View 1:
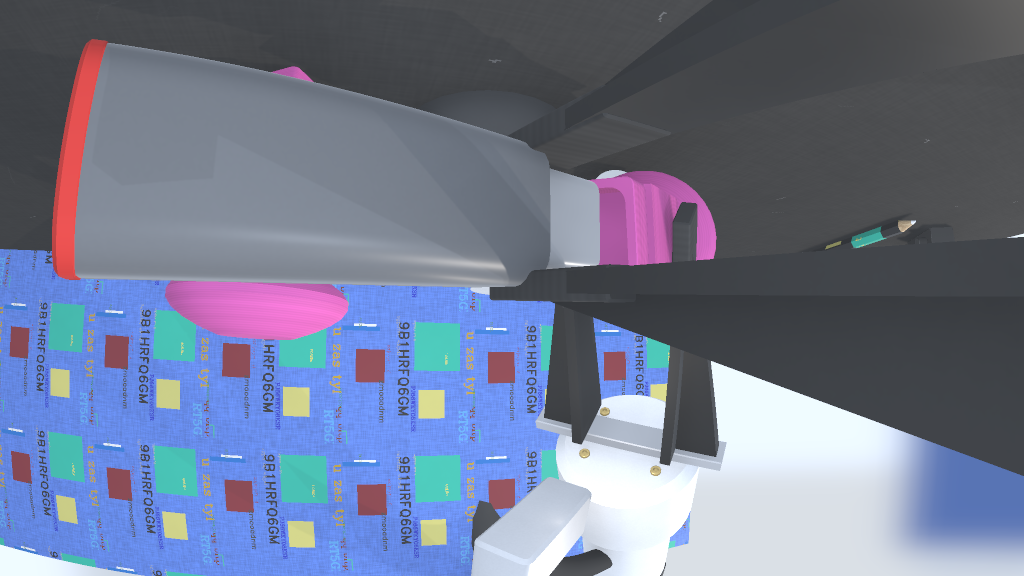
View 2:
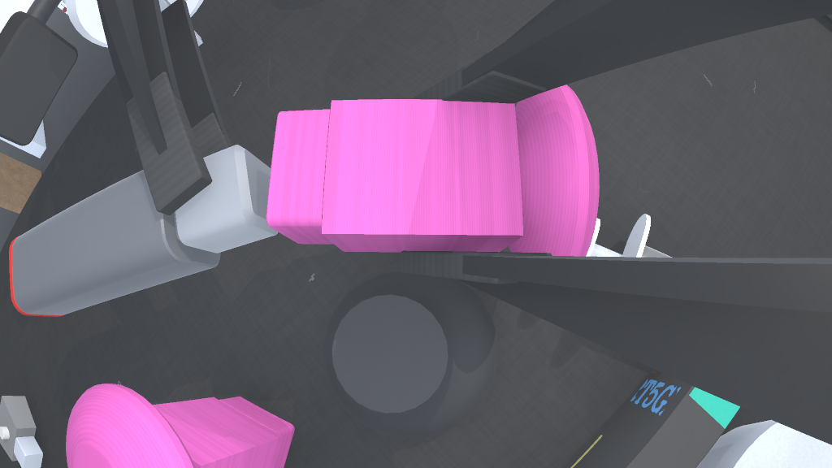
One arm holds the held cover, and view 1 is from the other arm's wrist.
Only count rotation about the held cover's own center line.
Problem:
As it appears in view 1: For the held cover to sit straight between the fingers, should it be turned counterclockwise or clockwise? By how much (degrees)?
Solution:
Clockwise, 8.6 degrees
